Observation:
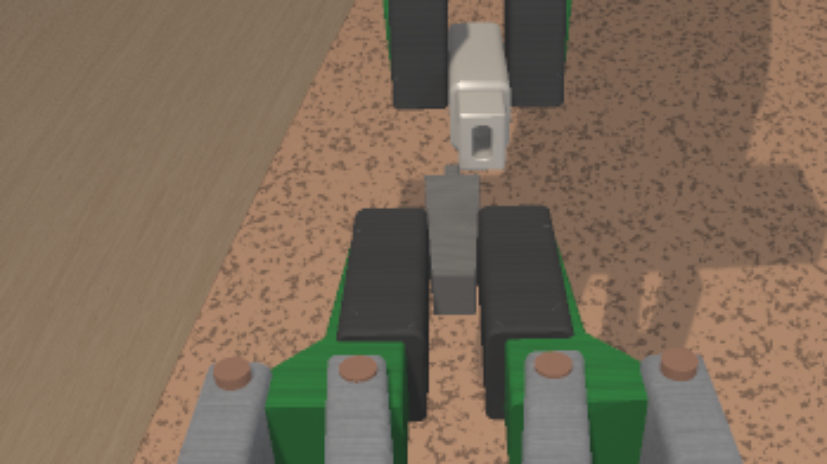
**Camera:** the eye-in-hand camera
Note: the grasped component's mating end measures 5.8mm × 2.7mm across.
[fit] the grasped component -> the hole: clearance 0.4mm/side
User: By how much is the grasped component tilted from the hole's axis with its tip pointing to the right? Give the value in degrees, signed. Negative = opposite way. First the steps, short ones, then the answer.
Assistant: Tip at x=452, y=178
30 mm back along its center line: x=453, y=268
If it were straight, that would be at x=454, y=278
The difference has a component of 0.3 px to the left
At about 6.6 px/mm, that's 0.3 / 6.6 = 0.0 mm
Its tail end leans asin(0.0 / 30) = 0° that way
Answer: 0
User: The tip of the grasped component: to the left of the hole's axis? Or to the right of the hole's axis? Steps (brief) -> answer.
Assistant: Tip at x=452, y=178, hole at x=482, y=143
Gap along the axis ≈ 4.8 mm
Pushed straight in, it lands at x=451, y=164
Its miss has a component of 31.9 px to the left
Scale that way ≈ 5.52 px/mm
Offset = 31.9 / 5.52 = 5.8 mm
Answer: Left
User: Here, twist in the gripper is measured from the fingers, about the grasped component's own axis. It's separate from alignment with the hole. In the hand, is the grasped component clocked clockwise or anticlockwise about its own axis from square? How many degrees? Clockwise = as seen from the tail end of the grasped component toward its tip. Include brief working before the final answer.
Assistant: Across its tip, its midline runs from x=444, y=178 to x=459, y=177
Square in the fingers, that would run from x=444, y=178 to x=459, y=177
So it's rolled about 0°
Answer: 0°
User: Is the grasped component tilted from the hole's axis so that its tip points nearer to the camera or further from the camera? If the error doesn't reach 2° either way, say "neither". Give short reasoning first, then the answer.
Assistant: If it were straight, the grasped component would be seen about 31° from end-on
It's seen about 27° from end-on
Its tail end leans 31 - 27 = 4° nearer to the camera, so its tip points further from the camera
Answer: Further
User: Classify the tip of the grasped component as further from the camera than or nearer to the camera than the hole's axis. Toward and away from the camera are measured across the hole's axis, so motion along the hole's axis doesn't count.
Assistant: Further
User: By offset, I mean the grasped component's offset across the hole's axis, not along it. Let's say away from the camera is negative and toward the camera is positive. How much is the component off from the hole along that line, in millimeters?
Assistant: -4.1 mm
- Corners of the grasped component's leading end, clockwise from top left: x=444, y=163, x=459, y=163, x=459, y=192, x=444, y=192
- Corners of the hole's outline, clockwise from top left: x=472, y=127, x=492, y=126, x=492, y=159, x=472, y=159
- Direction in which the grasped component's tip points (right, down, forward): [-0.02, -0.55, 0.84]
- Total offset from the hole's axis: 7.1 mm
